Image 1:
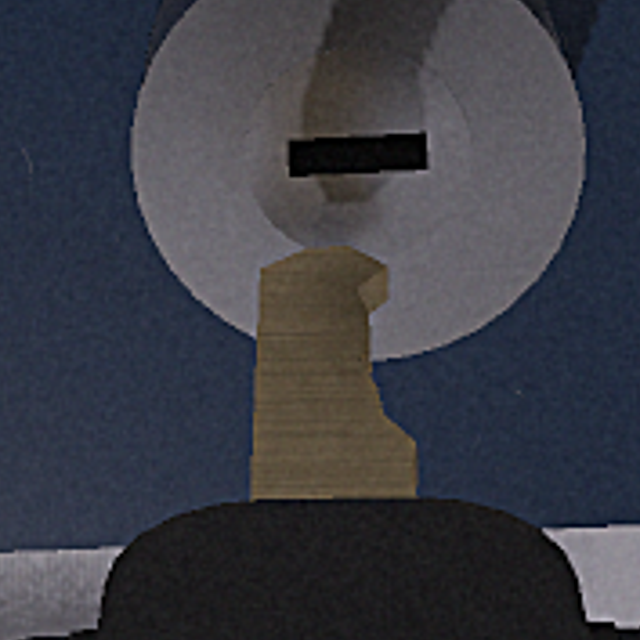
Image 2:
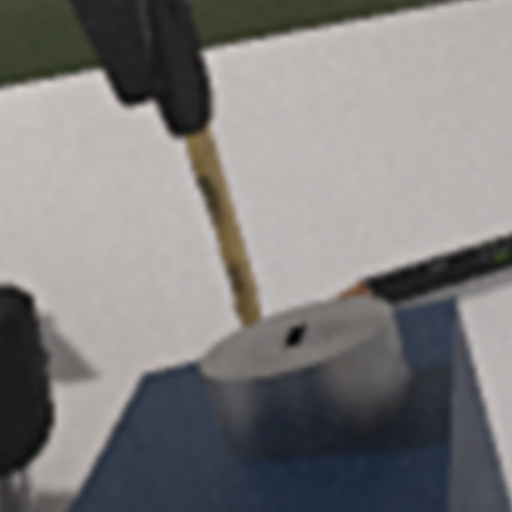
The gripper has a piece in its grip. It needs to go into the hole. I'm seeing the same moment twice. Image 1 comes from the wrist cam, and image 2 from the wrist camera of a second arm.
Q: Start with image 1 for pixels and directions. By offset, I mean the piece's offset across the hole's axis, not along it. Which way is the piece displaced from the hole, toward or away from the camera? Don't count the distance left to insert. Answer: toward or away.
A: away
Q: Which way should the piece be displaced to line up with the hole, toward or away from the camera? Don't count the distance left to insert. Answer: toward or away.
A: toward
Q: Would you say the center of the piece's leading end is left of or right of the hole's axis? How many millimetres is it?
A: 2.1 mm left
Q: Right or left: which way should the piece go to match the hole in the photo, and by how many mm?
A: Right, 2.1 mm
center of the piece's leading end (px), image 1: (329, 263)
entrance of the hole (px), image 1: (357, 154)
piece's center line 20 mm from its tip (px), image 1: (334, 421)
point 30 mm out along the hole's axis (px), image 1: (372, 380)
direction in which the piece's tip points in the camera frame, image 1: [0.03, -0.24, 0.97]
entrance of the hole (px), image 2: (295, 336)
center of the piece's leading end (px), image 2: (252, 322)
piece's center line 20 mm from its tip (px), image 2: (215, 197)
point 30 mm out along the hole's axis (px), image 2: (240, 145)
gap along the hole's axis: 3.0 mm
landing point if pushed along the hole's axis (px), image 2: (257, 340)
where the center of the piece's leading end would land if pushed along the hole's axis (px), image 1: (329, 243)
